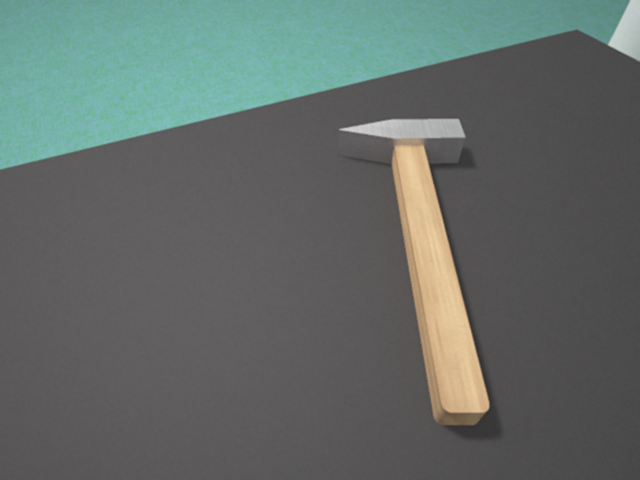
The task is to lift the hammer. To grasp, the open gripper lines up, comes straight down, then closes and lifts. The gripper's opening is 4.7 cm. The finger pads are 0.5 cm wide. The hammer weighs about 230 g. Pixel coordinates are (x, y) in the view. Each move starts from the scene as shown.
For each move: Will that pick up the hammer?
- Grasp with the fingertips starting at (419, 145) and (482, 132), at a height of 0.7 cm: No.
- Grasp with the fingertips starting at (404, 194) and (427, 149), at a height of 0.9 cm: No.
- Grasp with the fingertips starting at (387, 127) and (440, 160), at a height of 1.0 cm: Yes.
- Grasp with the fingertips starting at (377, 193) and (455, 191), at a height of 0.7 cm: Yes.
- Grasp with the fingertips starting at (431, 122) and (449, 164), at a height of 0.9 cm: Yes.
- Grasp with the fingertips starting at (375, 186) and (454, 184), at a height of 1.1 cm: Yes.
